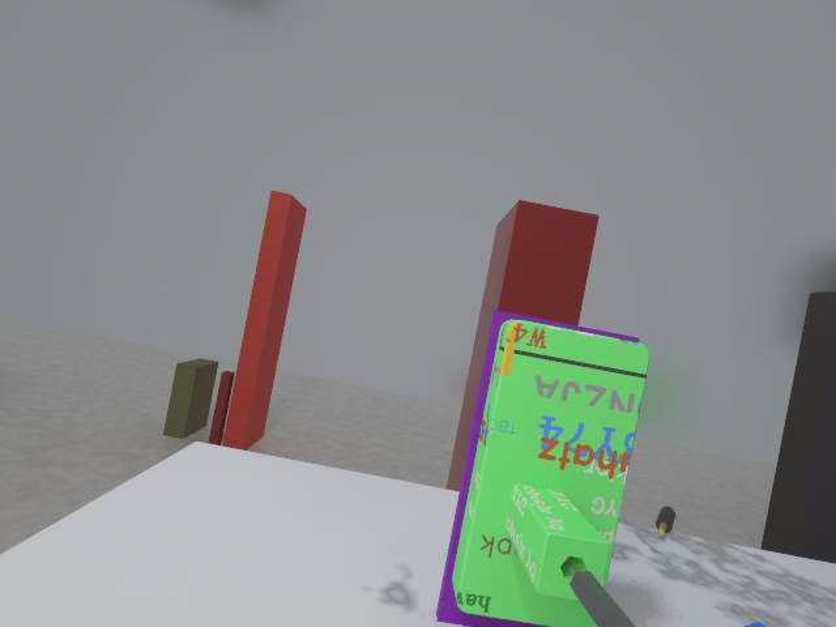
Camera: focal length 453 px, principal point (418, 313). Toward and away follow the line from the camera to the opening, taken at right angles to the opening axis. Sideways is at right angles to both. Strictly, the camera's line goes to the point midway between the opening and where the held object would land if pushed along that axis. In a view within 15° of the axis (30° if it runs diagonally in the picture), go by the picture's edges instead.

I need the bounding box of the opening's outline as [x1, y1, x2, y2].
[560, 556, 586, 581]
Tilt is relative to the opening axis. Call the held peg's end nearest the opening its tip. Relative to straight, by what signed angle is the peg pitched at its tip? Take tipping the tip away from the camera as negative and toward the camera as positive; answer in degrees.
+2°
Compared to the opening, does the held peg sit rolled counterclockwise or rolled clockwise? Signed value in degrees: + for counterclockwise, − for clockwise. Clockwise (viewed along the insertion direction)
10
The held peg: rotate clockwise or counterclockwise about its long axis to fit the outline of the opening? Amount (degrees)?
Clockwise, 10°
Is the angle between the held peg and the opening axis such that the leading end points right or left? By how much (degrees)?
Left, 2°
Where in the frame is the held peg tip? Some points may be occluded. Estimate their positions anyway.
(581, 582)
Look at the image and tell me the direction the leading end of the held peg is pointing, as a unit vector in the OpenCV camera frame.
[-0.10, -0.02, 0.99]
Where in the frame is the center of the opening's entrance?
(573, 568)
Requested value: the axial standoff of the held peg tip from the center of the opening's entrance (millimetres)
6.9 mm
